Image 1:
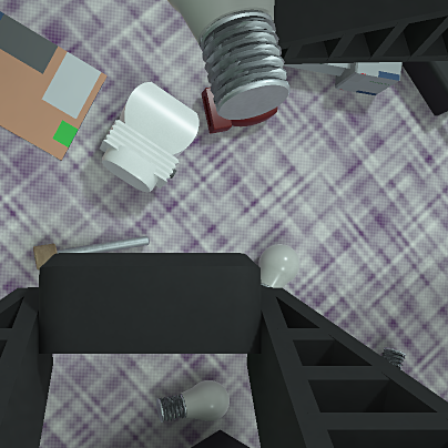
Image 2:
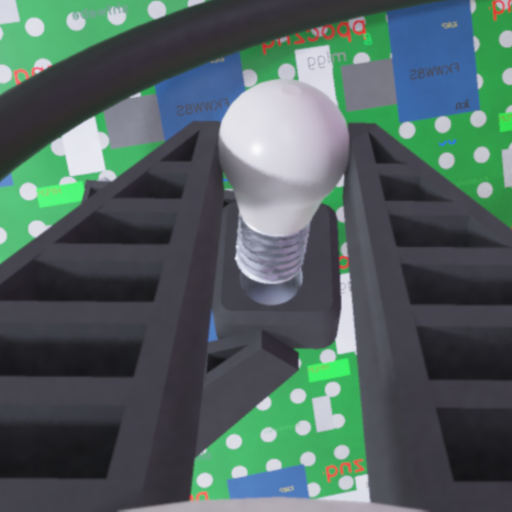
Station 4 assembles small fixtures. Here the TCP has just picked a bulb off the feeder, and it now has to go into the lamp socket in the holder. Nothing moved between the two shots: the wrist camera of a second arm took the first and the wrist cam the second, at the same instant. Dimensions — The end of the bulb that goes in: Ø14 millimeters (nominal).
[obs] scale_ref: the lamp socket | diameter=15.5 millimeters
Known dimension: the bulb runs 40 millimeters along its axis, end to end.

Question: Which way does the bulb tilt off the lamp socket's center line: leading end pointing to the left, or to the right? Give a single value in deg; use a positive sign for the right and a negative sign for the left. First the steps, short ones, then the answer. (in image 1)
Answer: Leading end at (253, 103)
10 mm back along its center line: (240, 51)
If it were straight, that would be at (253, 47)
The difference has a component of 12.7 px to the left
At about 5.6 px/mm, that's 12.7 / 5.6 = 2.3 mm
Its rear end leans asin(2.3 / 10) = 13° that way, so its leading end points to the right
So: 13
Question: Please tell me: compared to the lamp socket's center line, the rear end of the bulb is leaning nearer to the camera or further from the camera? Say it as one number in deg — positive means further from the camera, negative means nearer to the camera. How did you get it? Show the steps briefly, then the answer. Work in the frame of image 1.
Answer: Leading end at (253, 103)
10 mm back along its center line: (240, 51)
If it were straight, that would be at (253, 47)
The difference has a component of 1.7 px further from the camera
At about 2.4 px/mm, that's 1.7 / 2.4 = 0.7 mm
Its rear end leans asin(0.7 / 10) = 4° that way, so its leading end points nearer to the camera
So: 4
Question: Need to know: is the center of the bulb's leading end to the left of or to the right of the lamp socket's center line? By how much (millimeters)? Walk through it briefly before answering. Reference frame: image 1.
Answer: Leading end at (253, 103), lamp socket at (185, 261)
Gap along the axis ≈ 28.5 mm
Pushed straight in, it lands at (254, 261)
Its miss has a component of 68.2 px to the right
Scale that way ≈ 5.62 px/mm
Offset = 68.2 / 5.62 = 12.1 mm
So: right, 12.1 mm
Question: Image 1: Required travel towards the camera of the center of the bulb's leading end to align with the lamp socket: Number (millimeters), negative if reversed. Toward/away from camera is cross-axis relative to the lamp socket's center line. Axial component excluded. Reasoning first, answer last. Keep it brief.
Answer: Image 1: leading end at (253, 103), lamp socket at (185, 261)
Image 2: leading end at (269, 259), lamp socket at (271, 276)
Let g be the gap along the axis, d the offset away from image 1's camera, and s the offset to the right in image 1
s ≈ 12.1 mm
In image 1 it looks 28.2 mm out along the axis: 0.99 g - 0.12 d + 0.01 s = 28.2
In image 2 it looks -0.3 mm across the axis (right is positive): 0.99 d - 0.14 s = -0.3
Solving: g = 28.5 mm, d = 1.4 mm
So: 1.4
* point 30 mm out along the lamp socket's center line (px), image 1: (185, 94)
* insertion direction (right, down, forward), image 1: [0.00, 1.00, -0.01]
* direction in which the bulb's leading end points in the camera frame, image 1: [0.22, 0.97, -0.11]
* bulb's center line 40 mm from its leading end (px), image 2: (290, 92)
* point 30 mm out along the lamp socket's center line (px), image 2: (270, 206)
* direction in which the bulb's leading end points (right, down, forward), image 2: [-0.11, 0.77, 0.63]
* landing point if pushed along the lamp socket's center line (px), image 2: (270, 321)
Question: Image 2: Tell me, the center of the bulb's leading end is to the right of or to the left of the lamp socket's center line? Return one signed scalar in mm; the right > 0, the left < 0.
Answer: -0.3
